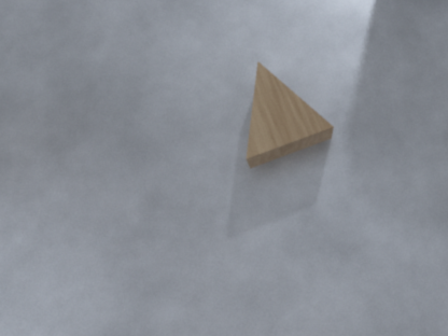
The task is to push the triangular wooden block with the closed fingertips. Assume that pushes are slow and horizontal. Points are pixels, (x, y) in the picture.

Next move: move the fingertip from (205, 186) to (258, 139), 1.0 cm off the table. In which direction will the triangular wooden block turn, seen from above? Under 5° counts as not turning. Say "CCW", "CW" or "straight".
CCW
